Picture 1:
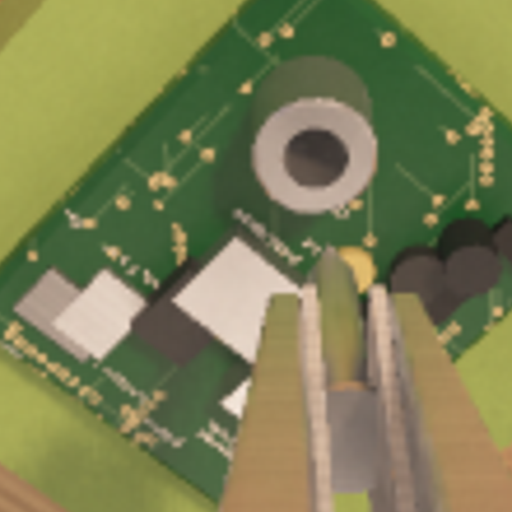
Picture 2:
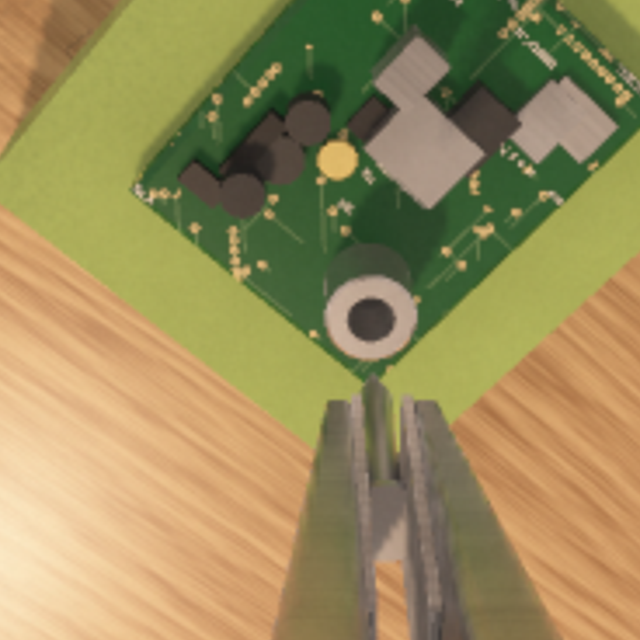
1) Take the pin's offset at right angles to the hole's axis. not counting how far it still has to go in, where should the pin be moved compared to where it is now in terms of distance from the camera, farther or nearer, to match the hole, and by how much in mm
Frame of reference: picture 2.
farther, 0.9 mm
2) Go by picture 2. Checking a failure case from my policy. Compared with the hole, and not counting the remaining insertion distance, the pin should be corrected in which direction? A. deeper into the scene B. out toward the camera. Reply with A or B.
A
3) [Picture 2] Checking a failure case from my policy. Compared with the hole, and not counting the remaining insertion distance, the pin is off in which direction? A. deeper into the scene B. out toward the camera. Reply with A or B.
B
